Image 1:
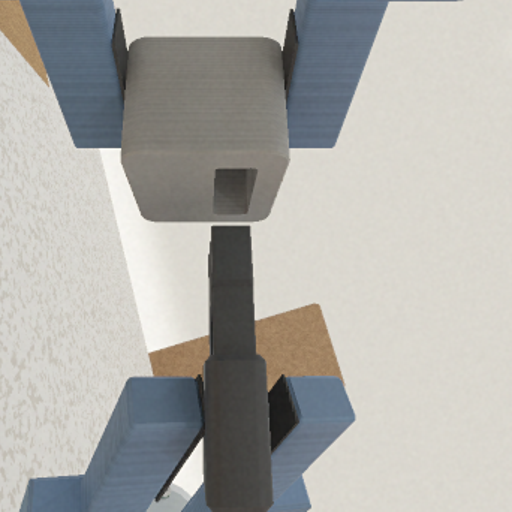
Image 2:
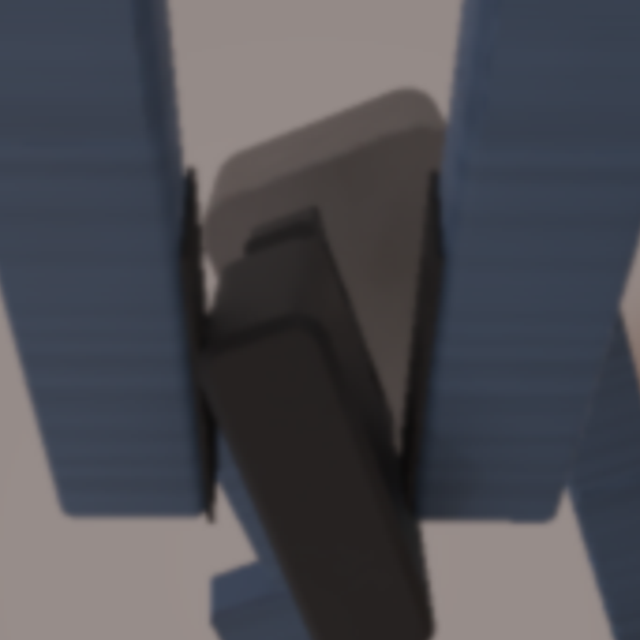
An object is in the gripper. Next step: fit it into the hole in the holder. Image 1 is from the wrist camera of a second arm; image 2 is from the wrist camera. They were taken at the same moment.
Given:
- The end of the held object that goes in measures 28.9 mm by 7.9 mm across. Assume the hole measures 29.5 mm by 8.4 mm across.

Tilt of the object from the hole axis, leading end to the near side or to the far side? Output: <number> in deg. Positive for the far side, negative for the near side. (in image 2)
0
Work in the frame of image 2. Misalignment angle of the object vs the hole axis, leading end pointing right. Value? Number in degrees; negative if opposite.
0
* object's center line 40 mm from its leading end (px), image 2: [323, 474]
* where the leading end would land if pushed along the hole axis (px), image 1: [226, 203]
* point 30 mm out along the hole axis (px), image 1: [236, 339]
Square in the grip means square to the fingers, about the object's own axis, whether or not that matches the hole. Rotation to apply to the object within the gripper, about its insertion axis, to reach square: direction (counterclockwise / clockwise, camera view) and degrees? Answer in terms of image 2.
clockwise, 21°
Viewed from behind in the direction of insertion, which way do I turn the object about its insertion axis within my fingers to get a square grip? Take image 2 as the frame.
Clockwise
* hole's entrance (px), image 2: [331, 348]
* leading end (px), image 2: [323, 323]
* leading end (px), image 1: [227, 242]
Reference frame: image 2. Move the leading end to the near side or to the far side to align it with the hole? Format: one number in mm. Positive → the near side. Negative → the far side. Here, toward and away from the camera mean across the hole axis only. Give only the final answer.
-6.3
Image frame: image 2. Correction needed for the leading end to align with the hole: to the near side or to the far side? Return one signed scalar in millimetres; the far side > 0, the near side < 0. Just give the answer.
6.3
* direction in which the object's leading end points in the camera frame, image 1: [-0.01, -0.91, 0.41]
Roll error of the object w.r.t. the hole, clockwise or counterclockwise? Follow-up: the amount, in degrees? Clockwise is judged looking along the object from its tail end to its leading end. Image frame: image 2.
clockwise, 1 degree
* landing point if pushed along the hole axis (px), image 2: [322, 299]
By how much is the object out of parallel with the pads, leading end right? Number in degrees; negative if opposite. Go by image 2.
0
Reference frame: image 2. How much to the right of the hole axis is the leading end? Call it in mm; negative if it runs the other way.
-0.9
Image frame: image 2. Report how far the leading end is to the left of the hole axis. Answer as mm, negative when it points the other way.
0.9
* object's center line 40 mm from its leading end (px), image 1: [232, 449]
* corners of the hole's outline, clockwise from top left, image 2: [254, 249], [321, 224], [402, 440], [341, 461]
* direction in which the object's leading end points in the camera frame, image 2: [0.01, -0.49, 0.87]
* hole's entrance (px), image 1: [233, 194]
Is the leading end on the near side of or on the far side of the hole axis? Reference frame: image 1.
far side
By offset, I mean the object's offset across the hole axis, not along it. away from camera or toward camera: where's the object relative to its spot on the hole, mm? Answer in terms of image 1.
away from camera, 6.1 mm
